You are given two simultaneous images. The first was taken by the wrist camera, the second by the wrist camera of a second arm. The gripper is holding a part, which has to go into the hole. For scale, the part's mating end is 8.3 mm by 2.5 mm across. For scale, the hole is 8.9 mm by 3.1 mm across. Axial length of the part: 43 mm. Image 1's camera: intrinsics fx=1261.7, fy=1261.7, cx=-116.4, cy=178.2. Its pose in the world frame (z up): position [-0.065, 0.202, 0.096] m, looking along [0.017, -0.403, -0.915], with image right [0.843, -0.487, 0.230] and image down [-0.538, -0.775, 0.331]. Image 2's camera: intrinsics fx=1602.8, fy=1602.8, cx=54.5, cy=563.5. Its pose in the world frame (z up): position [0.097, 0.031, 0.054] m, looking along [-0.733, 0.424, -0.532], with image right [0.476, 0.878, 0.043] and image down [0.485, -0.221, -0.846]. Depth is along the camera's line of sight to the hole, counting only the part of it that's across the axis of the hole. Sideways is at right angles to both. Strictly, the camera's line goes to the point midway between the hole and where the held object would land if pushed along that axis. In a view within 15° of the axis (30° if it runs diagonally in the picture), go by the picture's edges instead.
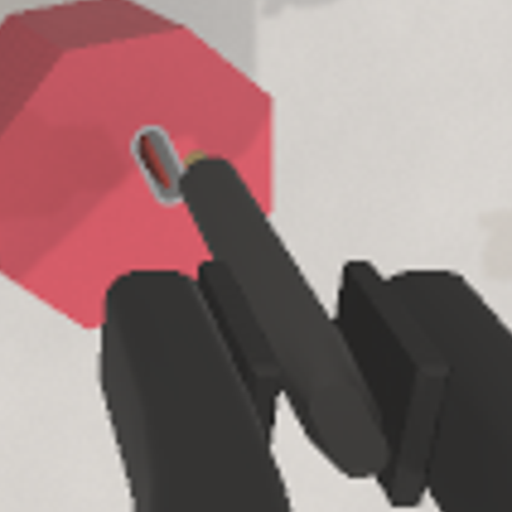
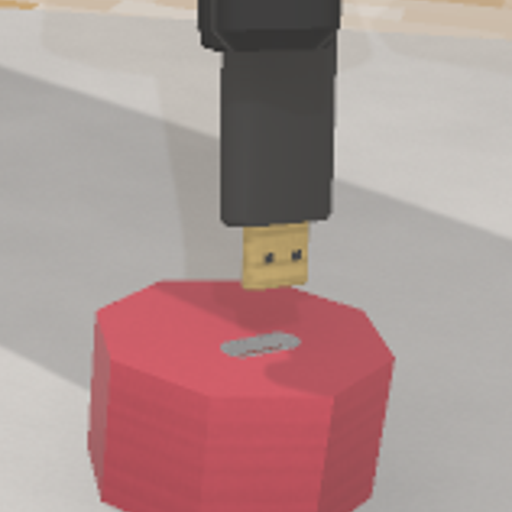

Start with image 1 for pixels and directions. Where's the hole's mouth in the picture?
[160, 165]

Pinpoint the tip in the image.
[207, 183]

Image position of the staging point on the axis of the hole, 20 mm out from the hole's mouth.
[253, 235]

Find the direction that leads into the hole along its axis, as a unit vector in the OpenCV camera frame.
[-0.23, -0.33, 0.92]

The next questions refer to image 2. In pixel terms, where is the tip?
[274, 286]

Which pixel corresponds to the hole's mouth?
[260, 345]

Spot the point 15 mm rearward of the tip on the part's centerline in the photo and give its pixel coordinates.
[277, 145]

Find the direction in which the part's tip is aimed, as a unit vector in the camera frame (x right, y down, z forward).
[0.02, 0.95, 0.32]

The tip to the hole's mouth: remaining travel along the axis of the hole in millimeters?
7.7 mm

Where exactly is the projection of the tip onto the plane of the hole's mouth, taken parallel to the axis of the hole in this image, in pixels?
[266, 350]

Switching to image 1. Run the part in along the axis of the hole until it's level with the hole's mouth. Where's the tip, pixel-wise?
[174, 159]

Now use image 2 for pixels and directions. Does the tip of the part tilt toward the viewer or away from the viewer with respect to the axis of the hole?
toward

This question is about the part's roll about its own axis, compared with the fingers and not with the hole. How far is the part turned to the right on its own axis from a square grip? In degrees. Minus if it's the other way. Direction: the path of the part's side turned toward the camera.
30

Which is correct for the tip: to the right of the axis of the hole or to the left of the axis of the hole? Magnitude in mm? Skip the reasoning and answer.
0.8 mm right

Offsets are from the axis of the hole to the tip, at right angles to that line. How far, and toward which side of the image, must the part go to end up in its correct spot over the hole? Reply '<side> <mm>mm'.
left 0.8mm

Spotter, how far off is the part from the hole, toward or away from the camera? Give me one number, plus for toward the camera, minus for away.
+1.4 mm

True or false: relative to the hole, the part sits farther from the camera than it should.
False

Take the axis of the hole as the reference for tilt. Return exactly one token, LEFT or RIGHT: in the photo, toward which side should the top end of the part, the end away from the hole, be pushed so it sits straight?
RIGHT

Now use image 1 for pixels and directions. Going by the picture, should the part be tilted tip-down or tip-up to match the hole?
tip-down

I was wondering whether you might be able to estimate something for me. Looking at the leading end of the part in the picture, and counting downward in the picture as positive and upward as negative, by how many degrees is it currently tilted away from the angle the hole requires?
-11°
